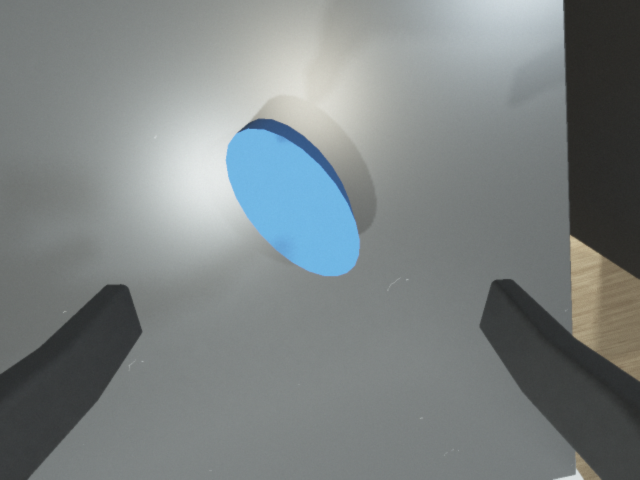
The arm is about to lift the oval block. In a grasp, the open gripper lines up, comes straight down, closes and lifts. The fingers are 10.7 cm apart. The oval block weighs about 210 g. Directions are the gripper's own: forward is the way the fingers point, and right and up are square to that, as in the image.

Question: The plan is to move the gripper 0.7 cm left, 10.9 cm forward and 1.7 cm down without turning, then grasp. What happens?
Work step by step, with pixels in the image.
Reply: Open fingertips: [214, 218] and [387, 216]
Their height above the table: 4.9 cm
Way in: clear.
Between the pads: nothing. They close 0.5 cm short of it.
Answer: The fingers miss it, and close on air.

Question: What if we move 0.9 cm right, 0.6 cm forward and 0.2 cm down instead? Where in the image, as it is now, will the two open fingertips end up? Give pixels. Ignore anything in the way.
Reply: [173, 303] and [502, 298]
